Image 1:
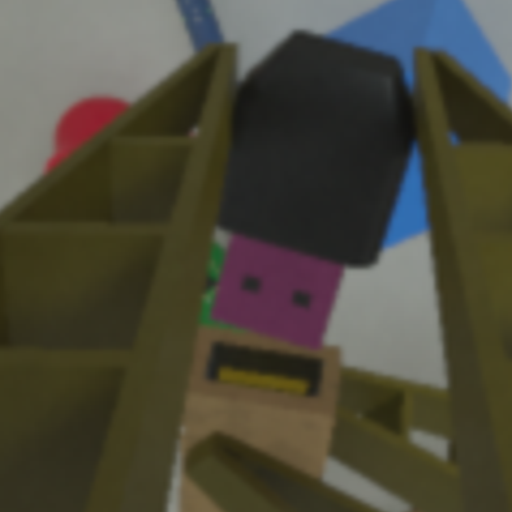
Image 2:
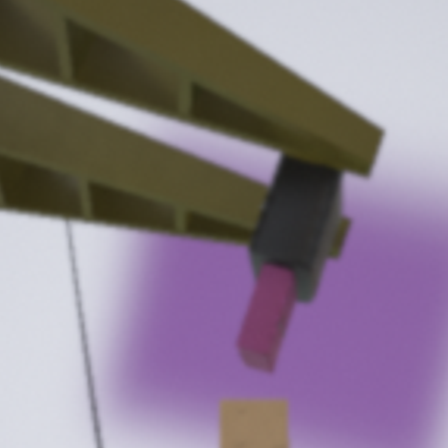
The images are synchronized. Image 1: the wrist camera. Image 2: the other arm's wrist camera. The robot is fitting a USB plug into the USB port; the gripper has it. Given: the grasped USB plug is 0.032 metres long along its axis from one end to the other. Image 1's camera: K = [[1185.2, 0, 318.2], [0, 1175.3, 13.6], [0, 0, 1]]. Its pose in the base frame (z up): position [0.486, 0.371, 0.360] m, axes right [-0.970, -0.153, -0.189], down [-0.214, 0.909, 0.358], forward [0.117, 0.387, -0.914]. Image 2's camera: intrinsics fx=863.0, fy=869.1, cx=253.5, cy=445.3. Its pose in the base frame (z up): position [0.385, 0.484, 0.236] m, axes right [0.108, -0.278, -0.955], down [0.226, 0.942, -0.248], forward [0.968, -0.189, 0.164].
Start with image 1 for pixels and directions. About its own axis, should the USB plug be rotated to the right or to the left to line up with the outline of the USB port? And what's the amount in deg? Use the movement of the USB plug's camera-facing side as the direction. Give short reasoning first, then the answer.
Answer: Across its tip, its midline runs from (212, 308) to (322, 340)
Matched to the USB port, that would run from (211, 310) to (322, 338)
So it's rolled about 4° to the left
Answer: right, 4°

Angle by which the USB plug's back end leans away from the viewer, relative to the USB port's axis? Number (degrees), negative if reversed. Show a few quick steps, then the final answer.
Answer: If it were straight, the USB plug would be seen about 36° from end-on
It's seen about 55° from end-on
Its back end leans 55 - 36 = 19° away from the viewer, so its tip points toward the viewer
Answer: 19

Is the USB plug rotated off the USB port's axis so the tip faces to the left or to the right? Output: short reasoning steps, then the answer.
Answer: Tip at (267, 324)
30 mm back along its center line: (339, 72)
If it were straight, that would be at (290, 120)
The difference has a component of 44.6 px to the right
At about 10.83 px/mm, that's 44.6 / 10.83 = 4.1 mm
Its back end leans asin(4.1 / 30) = 8° that way, so its tip points to the left
Answer: left
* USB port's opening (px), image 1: (264, 369)
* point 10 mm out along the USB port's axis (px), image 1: (271, 313)
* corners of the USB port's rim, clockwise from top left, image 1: (212, 340), (324, 358), (319, 398), (203, 380)
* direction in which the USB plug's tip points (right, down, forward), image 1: [-0.24, 0.90, 0.35]
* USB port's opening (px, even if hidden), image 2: (254, 416)
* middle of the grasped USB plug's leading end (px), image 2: (254, 360)
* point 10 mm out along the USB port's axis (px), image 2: (254, 346)
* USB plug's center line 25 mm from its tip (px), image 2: (309, 194)
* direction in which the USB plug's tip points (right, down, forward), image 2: [-0.31, 0.94, -0.10]
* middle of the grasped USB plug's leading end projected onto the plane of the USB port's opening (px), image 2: (254, 416)
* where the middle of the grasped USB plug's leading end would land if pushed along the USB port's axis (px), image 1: (262, 368)
